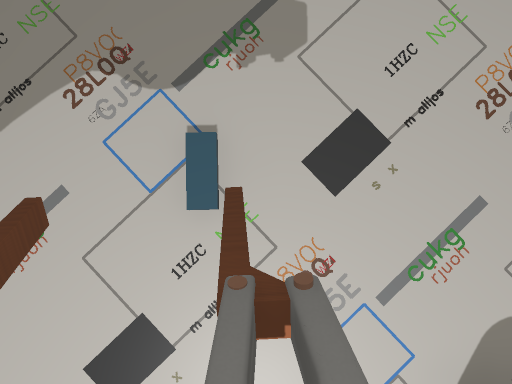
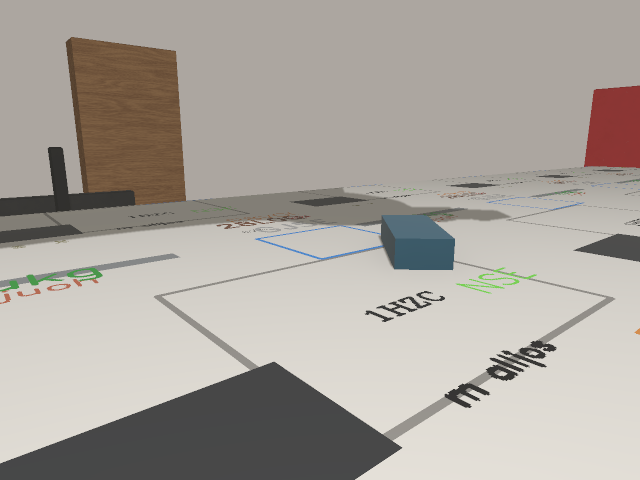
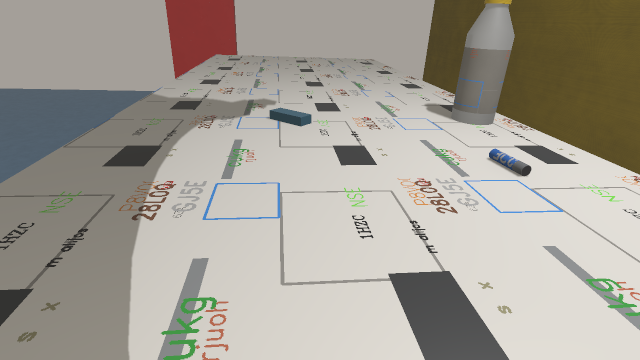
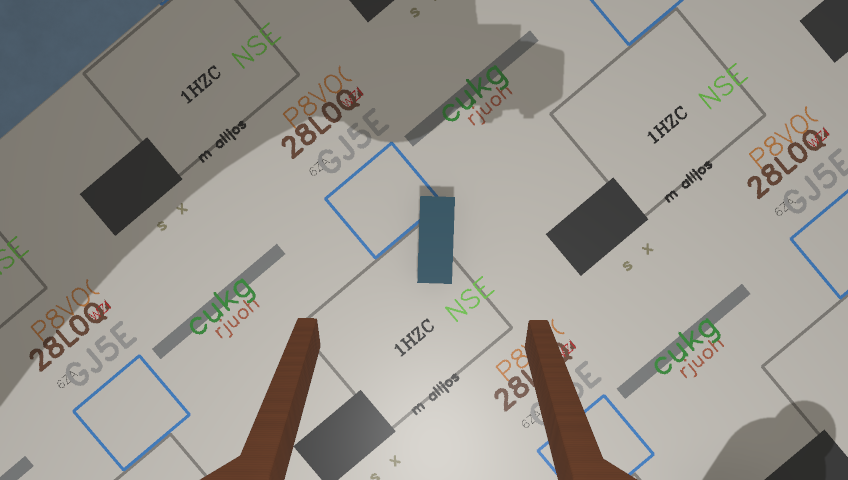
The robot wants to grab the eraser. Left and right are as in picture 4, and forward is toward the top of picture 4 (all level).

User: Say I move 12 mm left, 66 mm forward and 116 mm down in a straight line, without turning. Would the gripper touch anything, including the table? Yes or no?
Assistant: No
